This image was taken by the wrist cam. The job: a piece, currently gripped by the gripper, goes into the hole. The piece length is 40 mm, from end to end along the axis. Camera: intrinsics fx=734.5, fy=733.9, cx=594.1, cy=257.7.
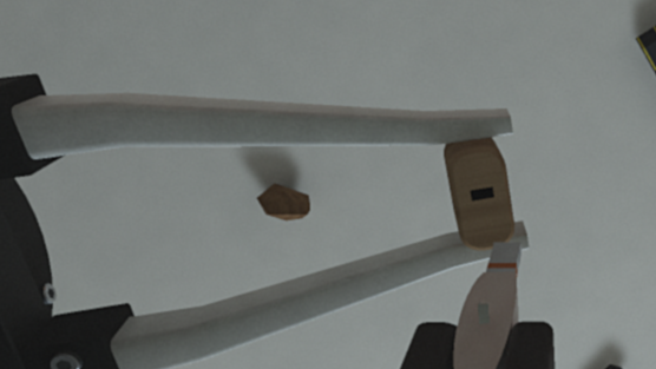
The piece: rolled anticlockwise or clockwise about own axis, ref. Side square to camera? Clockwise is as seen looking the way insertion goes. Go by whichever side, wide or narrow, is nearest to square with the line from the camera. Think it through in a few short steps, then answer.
Across its tip, its midline runs from [494, 247] to [521, 247]
Square to the camera, that would run from [494, 244] to [521, 250]
So it's rolled about 16° anticlockwise
Answer: Anticlockwise
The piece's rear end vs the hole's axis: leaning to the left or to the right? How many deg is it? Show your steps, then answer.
Tip at [508, 247]
30 mm back along its center line: [485, 340]
If it were straight, that would be at [538, 325]
The difference has a component of 54.4 px to the left
At about 7.14 px/mm, that's 54.4 / 7.14 = 7.6 mm
Its rear end leans asin(7.6 / 30) = 15° that way, so its tip points to the right
Answer: Left, 15°
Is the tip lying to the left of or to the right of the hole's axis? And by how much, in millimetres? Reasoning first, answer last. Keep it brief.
Tip at [508, 247], hole at [482, 193]
Gap along the axis ≈ 32.2 mm
Pushed straight in, it lands at [487, 193]
Its miss has a component of 4.7 px to the right
Scale that way ≈ 4.64 px/mm
Offset = 4.7 / 4.64 = 1.0 mm
Answer: Right, 1.0 mm
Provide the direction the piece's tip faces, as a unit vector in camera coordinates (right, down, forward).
[0.00, -0.45, 0.89]
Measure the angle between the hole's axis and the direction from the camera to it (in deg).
19°
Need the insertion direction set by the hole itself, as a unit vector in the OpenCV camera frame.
[-0.25, -0.38, 0.89]
